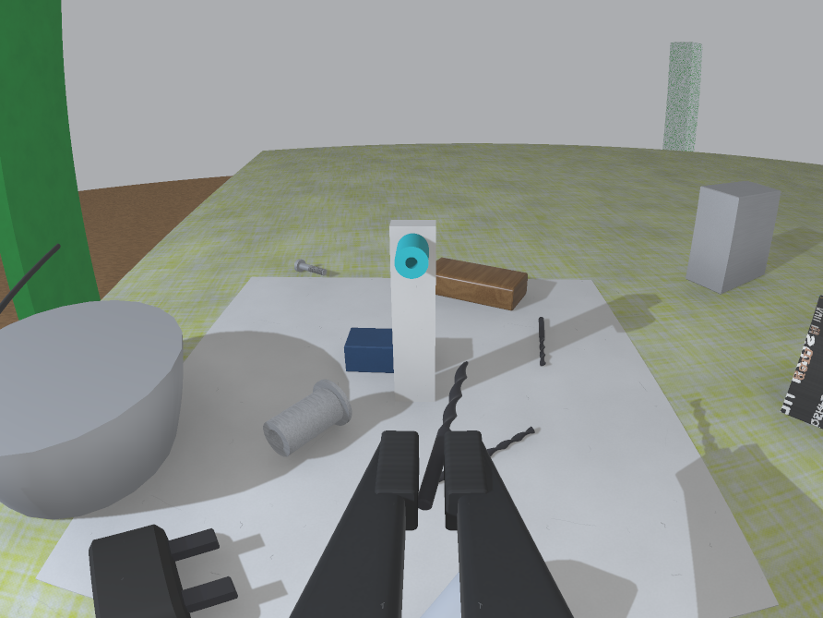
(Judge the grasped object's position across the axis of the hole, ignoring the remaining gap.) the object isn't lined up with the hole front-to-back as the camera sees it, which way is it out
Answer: back, away from the camera
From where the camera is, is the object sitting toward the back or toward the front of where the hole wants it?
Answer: back
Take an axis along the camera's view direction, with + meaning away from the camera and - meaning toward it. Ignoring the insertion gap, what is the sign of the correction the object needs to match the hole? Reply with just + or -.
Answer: -
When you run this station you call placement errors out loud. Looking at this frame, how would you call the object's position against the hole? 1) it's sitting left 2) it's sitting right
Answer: 2
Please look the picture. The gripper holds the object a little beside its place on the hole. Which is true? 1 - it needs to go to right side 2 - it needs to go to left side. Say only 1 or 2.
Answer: 2
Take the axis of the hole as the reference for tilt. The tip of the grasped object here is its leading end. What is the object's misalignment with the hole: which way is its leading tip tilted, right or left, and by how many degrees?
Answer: Right, 12 degrees
